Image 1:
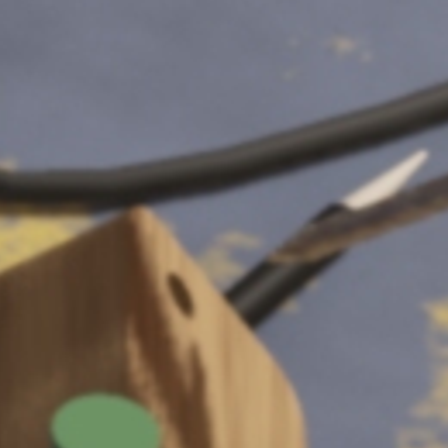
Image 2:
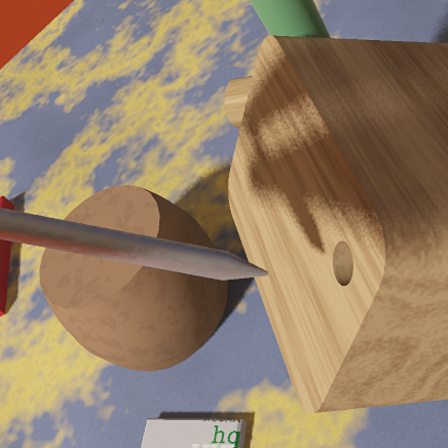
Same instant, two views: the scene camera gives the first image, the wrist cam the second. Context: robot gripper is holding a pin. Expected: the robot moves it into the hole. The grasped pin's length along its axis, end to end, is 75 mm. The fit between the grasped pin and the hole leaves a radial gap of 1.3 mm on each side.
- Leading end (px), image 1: [266, 259]
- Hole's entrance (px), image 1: [181, 295]
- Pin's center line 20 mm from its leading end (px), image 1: [396, 211]
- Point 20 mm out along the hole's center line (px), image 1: [317, 232]
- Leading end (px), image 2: [267, 273]
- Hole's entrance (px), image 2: [342, 263]
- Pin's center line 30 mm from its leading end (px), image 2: [64, 235]
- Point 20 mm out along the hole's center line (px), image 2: [216, 269]
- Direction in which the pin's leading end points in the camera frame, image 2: [0.97, 0.19, 0.14]
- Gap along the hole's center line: 12.1 mm
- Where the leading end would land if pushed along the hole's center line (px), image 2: [342, 270]
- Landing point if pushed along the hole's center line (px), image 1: [184, 297]
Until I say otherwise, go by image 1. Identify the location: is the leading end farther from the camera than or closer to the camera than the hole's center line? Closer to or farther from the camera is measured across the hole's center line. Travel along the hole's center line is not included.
Farther
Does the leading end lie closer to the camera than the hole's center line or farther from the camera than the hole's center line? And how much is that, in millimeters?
Farther, 1.0 mm
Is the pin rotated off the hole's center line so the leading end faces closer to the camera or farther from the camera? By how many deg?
Farther, 13°
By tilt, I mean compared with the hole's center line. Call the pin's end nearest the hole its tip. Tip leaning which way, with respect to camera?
Away from the camera.
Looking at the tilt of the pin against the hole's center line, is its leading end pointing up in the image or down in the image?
Up
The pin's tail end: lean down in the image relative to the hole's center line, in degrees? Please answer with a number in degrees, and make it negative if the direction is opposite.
4
